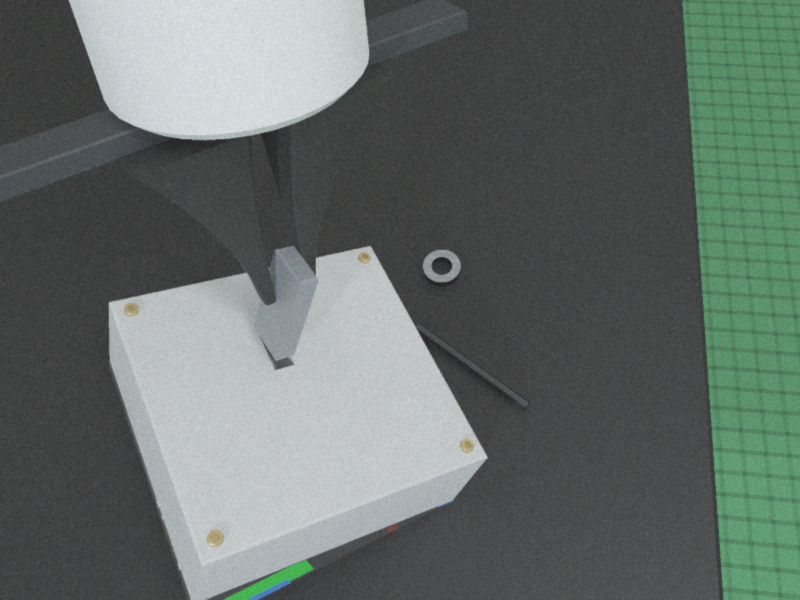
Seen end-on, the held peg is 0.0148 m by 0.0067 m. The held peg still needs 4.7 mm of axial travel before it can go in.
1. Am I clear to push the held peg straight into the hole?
Not yet. Swing the held peg's tail end 8.3° nearer to the camera, pivoting on its tip. Roll it 5.5° clockwise, as seen from its tail end. Move the held peg 1.4 mm to the right and 1.1 mm further from the camera. Then slide it straight in.
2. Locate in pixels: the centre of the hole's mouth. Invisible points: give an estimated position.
[276, 348]
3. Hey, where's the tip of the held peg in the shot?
[273, 342]
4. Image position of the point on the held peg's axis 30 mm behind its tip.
[293, 276]
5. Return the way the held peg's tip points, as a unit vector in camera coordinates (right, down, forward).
[-0.30, 0.68, 0.67]
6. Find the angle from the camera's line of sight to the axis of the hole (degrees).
33.3°
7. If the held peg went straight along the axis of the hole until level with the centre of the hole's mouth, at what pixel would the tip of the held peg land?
[271, 350]
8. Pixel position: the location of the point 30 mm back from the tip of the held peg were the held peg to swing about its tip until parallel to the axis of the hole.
[288, 286]
